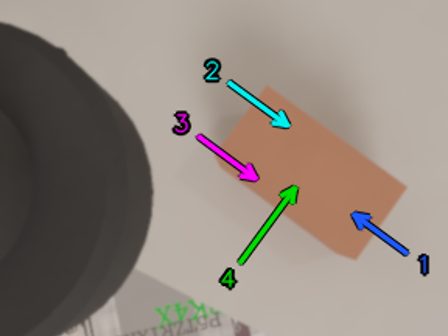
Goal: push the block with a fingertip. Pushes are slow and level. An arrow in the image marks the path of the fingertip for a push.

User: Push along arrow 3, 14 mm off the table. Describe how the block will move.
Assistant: It slides, and turns counterclockwise by about 25° (seen from above).
